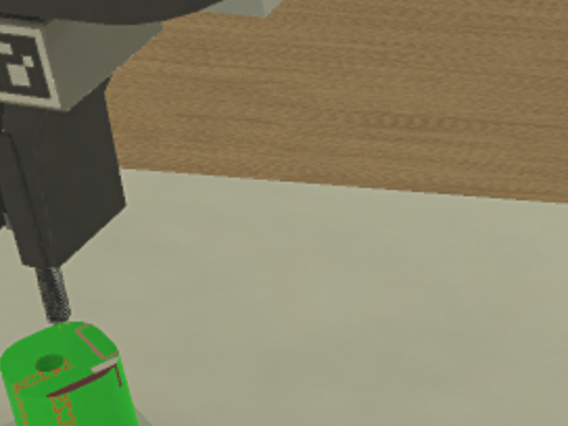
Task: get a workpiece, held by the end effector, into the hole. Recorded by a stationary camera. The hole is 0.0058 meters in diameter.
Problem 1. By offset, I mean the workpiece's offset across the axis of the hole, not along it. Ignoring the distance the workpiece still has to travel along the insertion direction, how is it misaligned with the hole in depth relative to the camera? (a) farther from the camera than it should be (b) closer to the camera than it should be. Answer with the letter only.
b
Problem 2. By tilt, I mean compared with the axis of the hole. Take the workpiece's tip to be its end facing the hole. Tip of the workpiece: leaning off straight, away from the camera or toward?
Toward
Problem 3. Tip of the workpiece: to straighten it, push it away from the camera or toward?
Away
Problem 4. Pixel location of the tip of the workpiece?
(59, 318)
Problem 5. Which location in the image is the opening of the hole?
(49, 362)
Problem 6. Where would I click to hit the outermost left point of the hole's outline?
(34, 367)
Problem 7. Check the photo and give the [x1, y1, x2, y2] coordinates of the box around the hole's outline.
[34, 354, 63, 371]
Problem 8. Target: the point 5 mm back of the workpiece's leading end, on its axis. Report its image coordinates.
(53, 294)
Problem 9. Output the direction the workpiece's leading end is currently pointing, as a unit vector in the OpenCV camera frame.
[0.23, 0.94, 0.26]
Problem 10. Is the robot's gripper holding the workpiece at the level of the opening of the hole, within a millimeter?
no
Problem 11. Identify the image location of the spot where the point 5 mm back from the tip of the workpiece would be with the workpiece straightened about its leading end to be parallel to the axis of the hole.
(53, 296)
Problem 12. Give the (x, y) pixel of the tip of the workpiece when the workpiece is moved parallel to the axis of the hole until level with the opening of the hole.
(73, 369)
